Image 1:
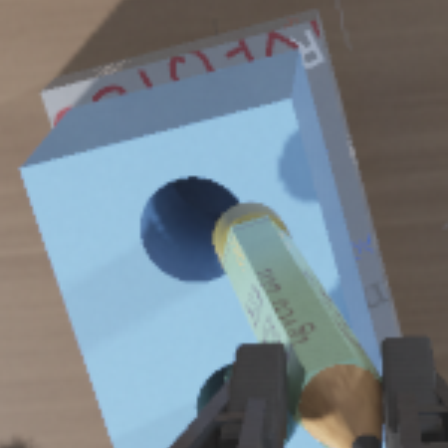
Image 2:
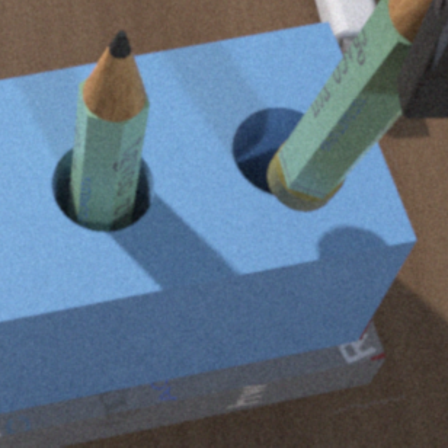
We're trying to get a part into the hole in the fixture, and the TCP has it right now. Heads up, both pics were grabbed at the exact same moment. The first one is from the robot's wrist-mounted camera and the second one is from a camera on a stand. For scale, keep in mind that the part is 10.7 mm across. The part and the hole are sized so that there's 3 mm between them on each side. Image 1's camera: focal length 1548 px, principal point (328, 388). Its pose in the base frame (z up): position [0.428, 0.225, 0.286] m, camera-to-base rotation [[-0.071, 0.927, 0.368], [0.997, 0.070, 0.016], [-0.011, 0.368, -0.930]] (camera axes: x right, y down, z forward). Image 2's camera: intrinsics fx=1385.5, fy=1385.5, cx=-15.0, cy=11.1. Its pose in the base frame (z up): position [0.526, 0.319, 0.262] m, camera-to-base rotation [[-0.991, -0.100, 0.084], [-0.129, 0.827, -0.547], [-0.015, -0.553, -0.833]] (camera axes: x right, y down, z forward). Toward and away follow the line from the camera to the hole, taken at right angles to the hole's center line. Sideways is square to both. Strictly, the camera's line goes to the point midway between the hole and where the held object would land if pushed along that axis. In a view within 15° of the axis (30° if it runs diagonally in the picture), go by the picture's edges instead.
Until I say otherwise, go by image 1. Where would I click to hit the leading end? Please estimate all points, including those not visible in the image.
(248, 235)
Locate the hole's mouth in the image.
(194, 230)
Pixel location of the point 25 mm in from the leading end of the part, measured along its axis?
(275, 283)
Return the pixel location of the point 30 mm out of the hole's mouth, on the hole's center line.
(174, 291)
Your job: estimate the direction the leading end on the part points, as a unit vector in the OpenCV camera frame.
[-0.19, -0.34, 0.92]
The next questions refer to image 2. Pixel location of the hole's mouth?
(283, 151)
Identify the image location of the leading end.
(301, 180)
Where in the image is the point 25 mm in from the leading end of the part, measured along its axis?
(337, 133)
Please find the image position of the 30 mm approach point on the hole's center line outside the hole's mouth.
(316, 55)
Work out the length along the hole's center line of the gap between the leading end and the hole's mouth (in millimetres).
6.9
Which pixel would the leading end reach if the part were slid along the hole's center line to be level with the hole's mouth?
(293, 199)
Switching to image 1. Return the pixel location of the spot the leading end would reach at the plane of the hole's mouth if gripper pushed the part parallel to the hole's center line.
(251, 223)
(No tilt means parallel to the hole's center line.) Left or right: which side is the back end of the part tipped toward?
Right
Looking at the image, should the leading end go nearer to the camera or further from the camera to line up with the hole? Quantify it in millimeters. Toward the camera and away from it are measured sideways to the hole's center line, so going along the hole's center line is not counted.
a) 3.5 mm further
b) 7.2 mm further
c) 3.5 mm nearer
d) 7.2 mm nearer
a
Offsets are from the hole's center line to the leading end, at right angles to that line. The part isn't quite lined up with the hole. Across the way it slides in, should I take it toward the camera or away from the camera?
away
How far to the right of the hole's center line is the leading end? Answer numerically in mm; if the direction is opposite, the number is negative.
8.0
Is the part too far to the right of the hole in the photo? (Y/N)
Y
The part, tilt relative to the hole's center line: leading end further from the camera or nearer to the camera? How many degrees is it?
4° further
